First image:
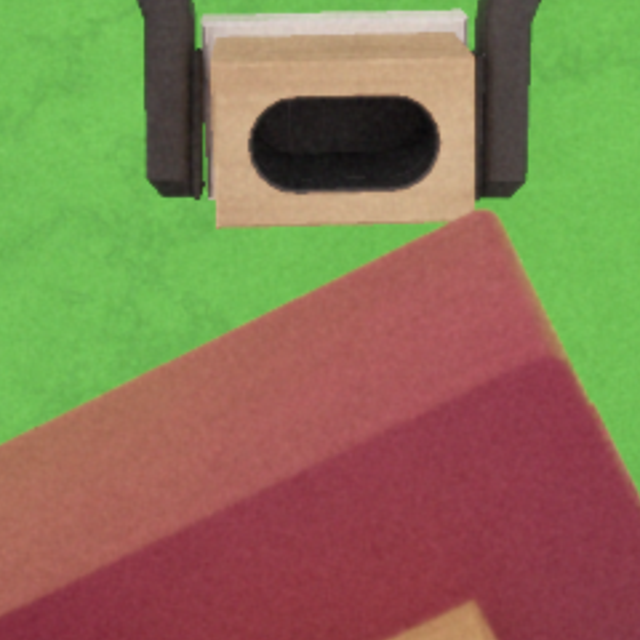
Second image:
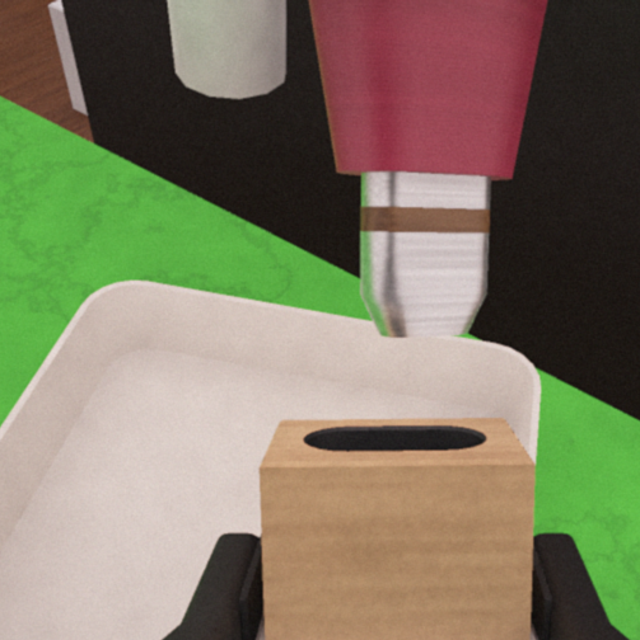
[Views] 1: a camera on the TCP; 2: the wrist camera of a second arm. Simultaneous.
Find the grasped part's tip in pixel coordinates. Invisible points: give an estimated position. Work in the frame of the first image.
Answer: (310, 324)

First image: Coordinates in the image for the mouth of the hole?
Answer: (344, 144)

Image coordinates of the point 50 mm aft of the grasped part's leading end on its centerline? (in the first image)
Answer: (315, 565)

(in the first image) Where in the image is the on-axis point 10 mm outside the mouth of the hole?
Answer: (349, 166)

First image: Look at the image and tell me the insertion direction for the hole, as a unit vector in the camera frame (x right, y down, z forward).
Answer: [-0.05, -0.28, 0.96]

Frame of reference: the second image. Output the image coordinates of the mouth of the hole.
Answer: (395, 437)

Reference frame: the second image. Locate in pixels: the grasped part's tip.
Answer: (423, 333)

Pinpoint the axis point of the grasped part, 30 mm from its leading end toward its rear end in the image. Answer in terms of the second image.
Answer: (430, 61)

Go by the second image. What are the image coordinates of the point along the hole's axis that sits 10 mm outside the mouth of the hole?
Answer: (394, 337)

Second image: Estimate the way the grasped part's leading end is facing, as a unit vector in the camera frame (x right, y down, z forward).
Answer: [-0.02, 0.98, 0.17]

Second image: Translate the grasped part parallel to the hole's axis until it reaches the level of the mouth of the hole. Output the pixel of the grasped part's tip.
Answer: (423, 402)

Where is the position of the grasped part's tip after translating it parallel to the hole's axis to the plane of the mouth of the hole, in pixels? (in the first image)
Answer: (307, 299)

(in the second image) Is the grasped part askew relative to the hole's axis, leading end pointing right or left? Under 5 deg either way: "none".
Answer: none

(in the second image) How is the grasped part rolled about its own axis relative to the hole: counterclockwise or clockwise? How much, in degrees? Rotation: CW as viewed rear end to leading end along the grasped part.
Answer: counterclockwise, 26 deg

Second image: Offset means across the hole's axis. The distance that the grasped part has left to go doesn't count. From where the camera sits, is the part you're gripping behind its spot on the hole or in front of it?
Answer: Behind

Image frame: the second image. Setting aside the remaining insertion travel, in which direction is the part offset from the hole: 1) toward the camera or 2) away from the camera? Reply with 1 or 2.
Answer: 2

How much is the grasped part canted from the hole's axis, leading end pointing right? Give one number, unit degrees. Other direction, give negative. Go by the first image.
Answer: 1

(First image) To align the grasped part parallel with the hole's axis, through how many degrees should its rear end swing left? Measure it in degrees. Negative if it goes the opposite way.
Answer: -1

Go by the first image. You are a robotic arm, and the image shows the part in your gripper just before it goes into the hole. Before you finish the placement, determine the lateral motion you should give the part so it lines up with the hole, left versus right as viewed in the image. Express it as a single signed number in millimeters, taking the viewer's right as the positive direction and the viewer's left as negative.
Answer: +4 mm

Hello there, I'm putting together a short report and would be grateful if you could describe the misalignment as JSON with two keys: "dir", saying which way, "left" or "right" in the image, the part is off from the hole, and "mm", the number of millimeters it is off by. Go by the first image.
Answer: {"dir": "left", "mm": 4}
